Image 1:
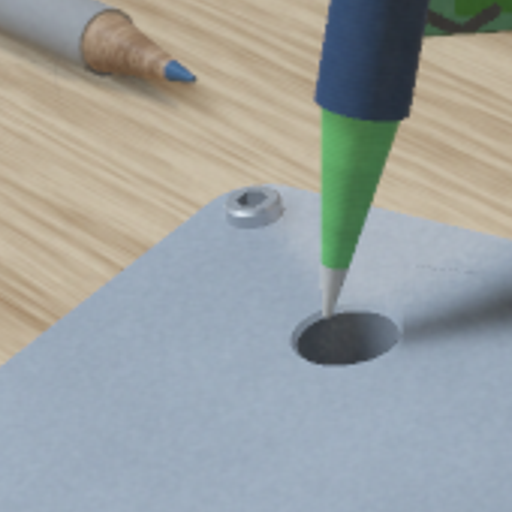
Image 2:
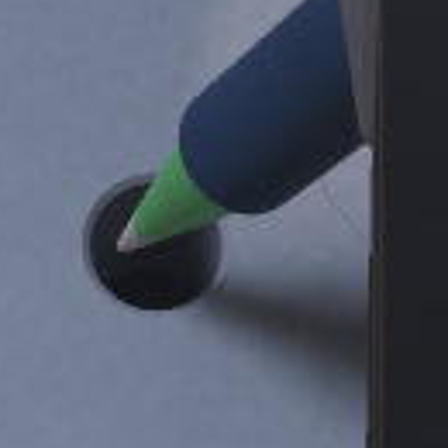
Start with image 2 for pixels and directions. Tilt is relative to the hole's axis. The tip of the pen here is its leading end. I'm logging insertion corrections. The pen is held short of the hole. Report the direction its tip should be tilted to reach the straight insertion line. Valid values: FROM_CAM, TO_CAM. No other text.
FROM_CAM
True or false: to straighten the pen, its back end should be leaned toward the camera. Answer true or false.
true
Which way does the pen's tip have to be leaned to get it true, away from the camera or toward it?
Away
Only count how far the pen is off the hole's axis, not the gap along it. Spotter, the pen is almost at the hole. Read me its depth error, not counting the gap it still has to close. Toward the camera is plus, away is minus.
+1.5 mm
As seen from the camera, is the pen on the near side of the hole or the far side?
near
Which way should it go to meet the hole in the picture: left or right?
Right
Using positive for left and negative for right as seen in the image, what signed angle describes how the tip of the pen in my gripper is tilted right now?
20°
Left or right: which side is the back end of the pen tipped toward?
Right
